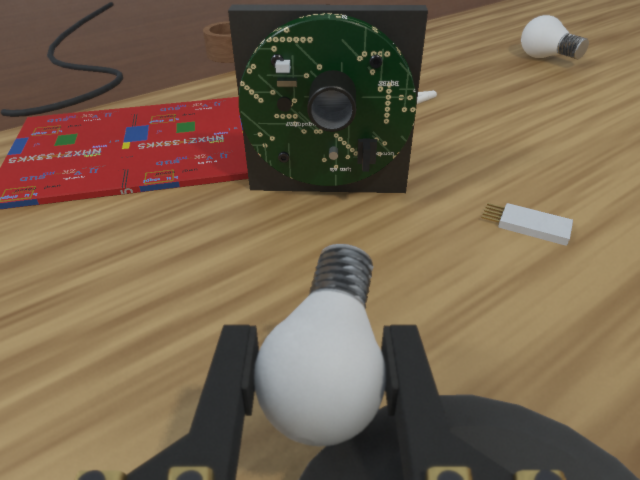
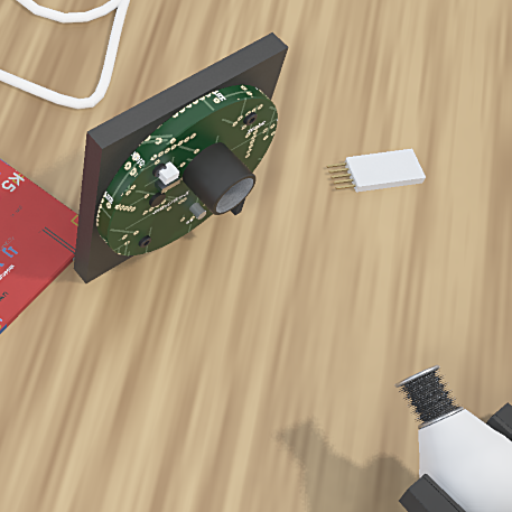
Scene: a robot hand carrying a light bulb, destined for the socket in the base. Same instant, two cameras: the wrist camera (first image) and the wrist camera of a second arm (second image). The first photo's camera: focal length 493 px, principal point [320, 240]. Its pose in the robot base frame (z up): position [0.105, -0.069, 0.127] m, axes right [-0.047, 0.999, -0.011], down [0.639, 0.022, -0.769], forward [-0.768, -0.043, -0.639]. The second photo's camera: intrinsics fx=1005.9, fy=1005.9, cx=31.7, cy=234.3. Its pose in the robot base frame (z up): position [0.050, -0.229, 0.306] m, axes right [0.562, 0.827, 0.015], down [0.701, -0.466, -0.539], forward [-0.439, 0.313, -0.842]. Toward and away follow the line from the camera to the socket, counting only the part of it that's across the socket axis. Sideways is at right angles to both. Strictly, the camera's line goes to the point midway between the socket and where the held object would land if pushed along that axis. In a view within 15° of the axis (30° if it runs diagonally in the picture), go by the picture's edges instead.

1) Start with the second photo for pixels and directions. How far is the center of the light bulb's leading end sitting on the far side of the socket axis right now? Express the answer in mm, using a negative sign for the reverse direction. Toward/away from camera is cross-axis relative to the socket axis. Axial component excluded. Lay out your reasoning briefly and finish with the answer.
The second photo: leading end at [416, 374], socket at [234, 195]
The first photo: leading end at [346, 259], socket at [331, 110]
Let g be the gap along the axis, d the offset away from the second photo's camera, and s the offset to the right in the second photo
s ≈ 2.3 mm
In the second photo it looks 72.0 mm out along the axis: 0.94 g + 0.35 d = 72.0
In the first photo it looks 35.7 mm out along the axis: 0.42 g + 0.74 d - 0.52 s = 35.7
Solving: g = 73.6 mm, d = 8.1 mm
=> 8.1
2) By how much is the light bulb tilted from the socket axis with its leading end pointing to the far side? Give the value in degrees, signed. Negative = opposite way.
-5
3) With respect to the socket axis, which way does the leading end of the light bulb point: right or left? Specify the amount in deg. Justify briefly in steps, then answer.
Leading end at [416, 374]
30 mm back along its center line: [471, 473]
If it were straight, that would be at [496, 458]
The difference has a component of 28.4 px left
At about 3.71 px/mm, that's 28.4 / 3.71 = 7.7 mm
Its tail end leans asin(7.7 / 30) = 15° that way, so its leading end points right
=> Right, 15 degrees
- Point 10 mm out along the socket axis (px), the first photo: [330, 122]
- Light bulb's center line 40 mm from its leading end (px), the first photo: [310, 418]
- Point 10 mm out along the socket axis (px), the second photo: [256, 217]
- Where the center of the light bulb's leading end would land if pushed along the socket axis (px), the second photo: [245, 196]
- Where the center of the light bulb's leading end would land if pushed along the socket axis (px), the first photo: [347, 123]
